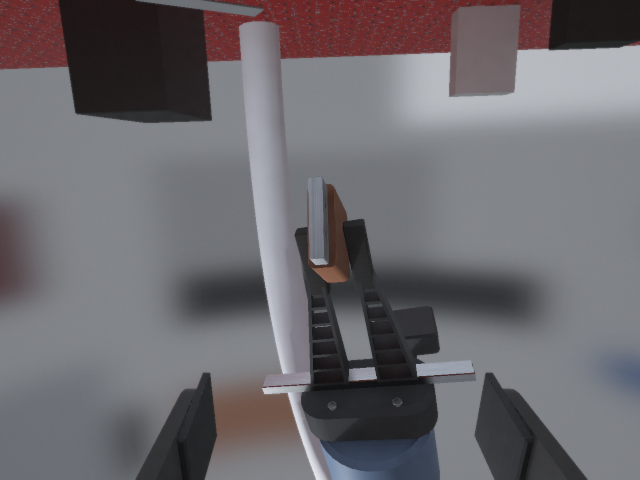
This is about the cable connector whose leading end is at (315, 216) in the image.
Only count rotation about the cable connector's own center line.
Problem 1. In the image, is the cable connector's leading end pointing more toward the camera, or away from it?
toward
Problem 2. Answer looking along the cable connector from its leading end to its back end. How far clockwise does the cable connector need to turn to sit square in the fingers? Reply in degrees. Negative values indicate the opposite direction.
-3
